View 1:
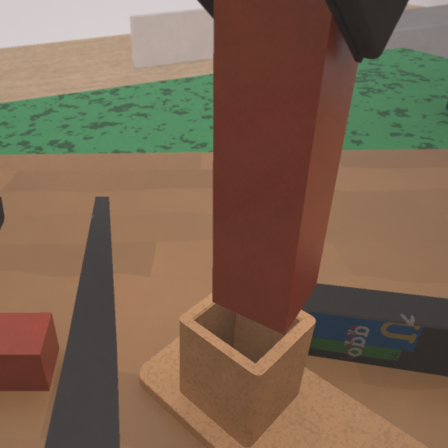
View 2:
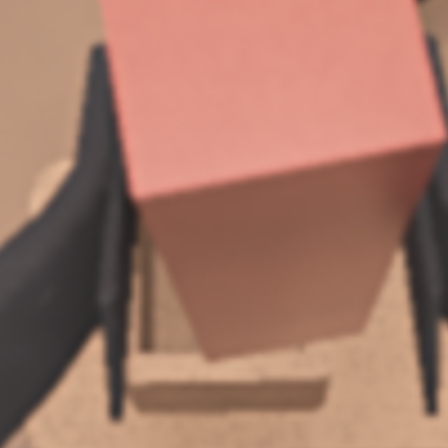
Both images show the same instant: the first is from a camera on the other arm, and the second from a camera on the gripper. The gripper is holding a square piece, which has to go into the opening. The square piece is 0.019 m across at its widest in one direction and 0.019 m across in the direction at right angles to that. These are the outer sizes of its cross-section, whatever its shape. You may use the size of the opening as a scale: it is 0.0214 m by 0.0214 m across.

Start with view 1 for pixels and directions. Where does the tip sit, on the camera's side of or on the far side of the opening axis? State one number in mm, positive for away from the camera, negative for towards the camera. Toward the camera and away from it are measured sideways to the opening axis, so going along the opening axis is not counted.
-6
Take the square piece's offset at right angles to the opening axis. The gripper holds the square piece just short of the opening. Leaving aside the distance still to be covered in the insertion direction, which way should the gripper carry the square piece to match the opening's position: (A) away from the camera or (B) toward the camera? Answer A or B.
A
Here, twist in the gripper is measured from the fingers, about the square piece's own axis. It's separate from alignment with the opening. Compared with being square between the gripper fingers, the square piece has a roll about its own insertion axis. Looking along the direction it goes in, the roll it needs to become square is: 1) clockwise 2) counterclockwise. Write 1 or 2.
1
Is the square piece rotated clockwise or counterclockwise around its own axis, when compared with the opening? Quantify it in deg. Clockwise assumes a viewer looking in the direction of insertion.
Counterclockwise, 9.4 degrees
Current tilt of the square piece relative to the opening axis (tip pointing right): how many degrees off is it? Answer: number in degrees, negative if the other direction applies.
1.8
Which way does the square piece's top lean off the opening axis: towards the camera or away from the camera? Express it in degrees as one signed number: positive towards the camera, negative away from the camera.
2.8
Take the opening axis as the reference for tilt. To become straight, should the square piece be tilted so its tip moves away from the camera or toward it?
It should be tilted so its tip moves toward the camera.
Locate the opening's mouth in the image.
(246, 319)
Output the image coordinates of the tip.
(264, 294)
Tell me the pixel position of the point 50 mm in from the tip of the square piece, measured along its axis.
(283, 104)
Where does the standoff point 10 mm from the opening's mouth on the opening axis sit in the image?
(249, 293)
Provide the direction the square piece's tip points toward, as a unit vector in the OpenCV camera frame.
[0.09, 0.81, 0.57]
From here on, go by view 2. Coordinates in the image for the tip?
(269, 269)
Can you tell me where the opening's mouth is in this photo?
(220, 268)
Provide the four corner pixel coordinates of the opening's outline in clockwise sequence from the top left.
(138, 189), (299, 185), (305, 350), (138, 353)
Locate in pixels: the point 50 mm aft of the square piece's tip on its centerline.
(266, 190)
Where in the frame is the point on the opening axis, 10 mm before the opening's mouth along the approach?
(217, 251)
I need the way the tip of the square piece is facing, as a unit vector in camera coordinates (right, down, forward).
[0.04, 0.36, 0.93]
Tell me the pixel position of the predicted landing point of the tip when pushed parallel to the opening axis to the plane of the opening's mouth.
(270, 295)
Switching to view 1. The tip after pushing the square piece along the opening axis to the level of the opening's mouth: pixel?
(258, 338)
